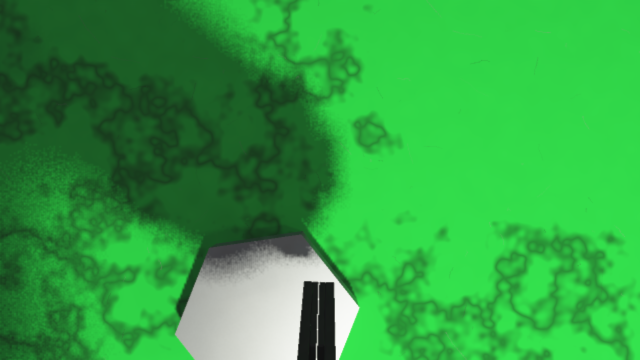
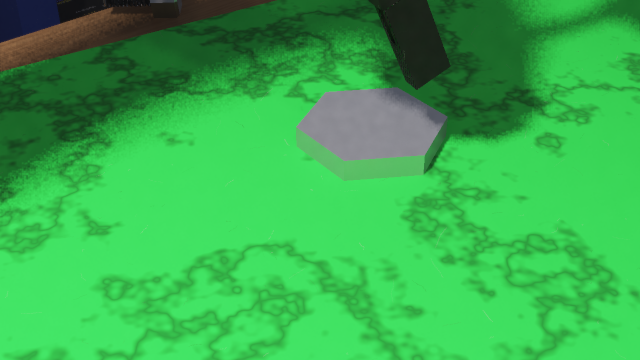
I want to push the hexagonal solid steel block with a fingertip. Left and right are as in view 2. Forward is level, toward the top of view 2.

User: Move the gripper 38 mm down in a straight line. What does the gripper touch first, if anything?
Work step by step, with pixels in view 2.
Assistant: Path of the gripper's tip: (428, 74) to (423, 135)
Height above the table: 49 mm to 11 mm
After 32 mm, a finger hits the hexagonal solid steel block at (409, 138).
Answer: The hexagonal solid steel block
